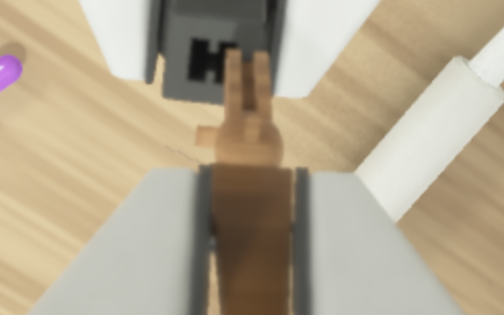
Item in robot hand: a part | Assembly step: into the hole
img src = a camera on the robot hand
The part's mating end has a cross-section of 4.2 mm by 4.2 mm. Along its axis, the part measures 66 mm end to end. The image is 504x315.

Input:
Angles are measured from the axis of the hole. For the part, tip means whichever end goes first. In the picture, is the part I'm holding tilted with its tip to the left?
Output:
Yes
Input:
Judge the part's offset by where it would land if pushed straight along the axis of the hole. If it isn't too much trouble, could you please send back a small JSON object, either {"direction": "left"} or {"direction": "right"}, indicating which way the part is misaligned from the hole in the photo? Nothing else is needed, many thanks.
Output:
{"direction": "right"}
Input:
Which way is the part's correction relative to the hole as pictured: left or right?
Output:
Left
